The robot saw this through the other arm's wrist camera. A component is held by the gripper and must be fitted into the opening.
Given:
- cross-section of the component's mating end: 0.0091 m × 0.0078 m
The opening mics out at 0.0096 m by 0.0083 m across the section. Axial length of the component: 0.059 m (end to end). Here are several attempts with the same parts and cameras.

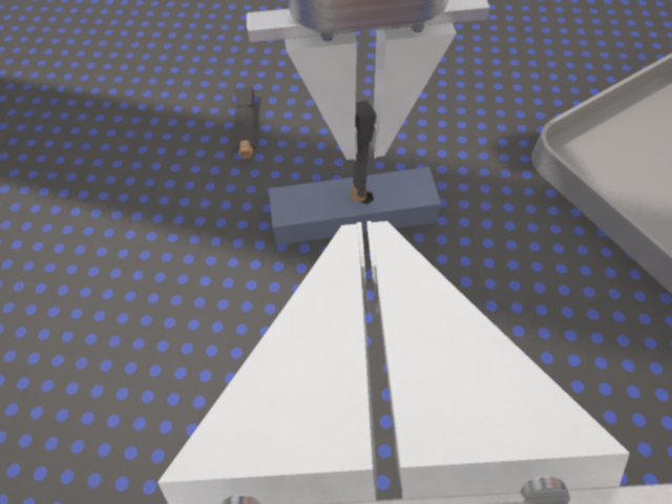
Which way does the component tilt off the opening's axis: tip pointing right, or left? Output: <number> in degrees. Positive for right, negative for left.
-2
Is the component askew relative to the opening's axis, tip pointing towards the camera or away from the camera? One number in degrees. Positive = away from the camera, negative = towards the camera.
-10

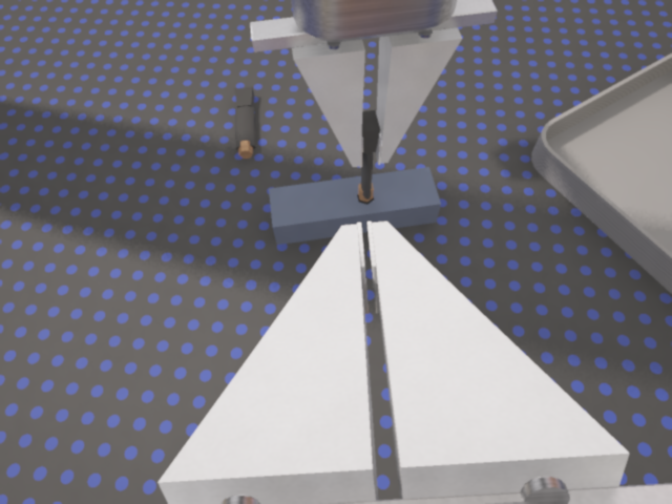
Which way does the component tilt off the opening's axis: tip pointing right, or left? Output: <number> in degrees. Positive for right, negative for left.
0
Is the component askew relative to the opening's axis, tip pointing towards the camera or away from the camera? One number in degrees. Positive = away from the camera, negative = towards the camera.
0

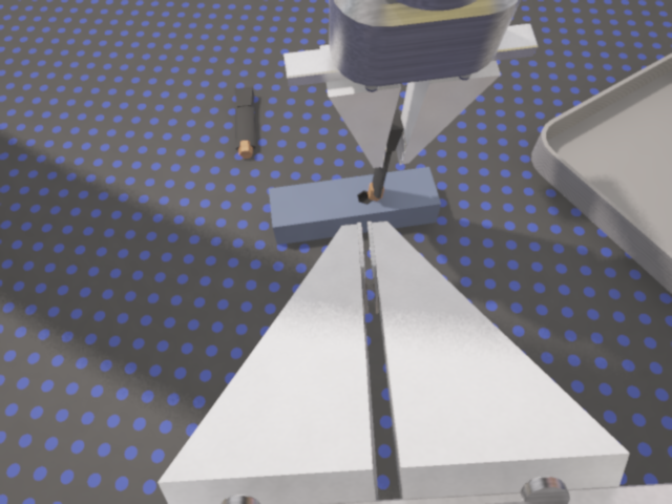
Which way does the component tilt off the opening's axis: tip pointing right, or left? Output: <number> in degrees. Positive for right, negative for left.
-6
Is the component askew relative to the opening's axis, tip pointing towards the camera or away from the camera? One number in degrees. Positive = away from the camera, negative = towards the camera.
-1

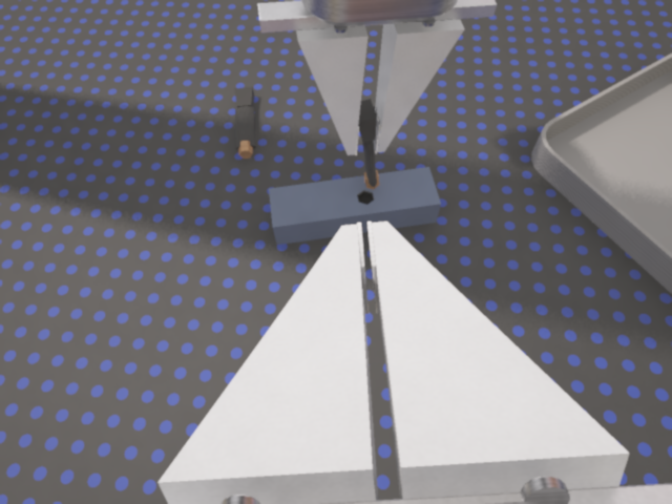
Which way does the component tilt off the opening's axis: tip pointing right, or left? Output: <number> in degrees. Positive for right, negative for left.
6
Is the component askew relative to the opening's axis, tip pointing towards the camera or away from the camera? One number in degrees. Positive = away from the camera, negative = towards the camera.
2

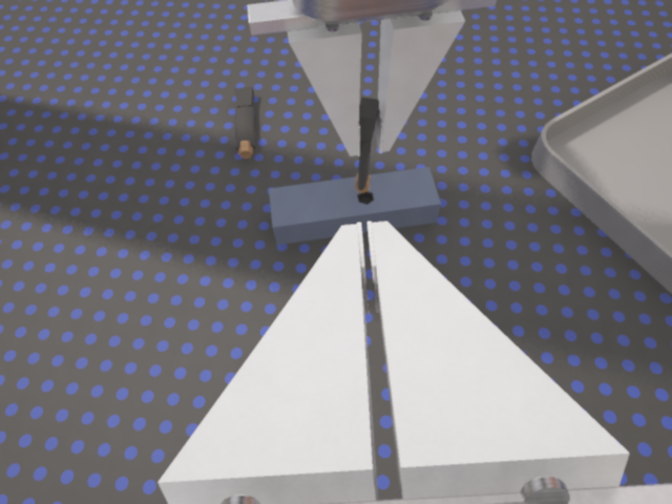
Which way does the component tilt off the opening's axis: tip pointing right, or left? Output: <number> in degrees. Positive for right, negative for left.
-2
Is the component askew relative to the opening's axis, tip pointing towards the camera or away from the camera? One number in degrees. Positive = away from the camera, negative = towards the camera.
-1

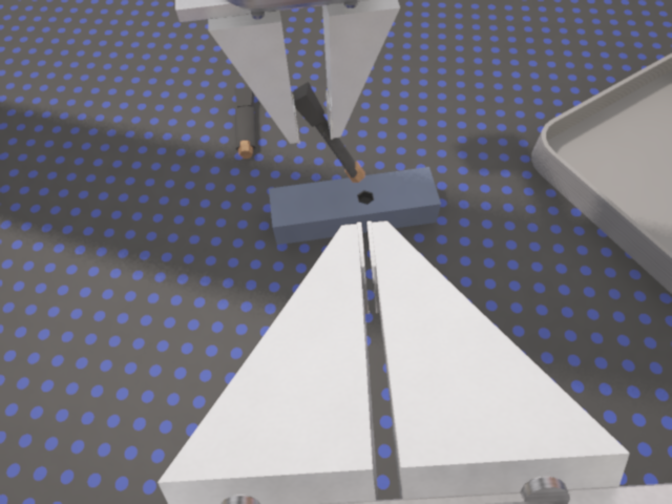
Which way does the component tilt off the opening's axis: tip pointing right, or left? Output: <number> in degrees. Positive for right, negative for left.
30
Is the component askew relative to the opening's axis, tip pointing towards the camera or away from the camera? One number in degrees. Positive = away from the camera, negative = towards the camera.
-13
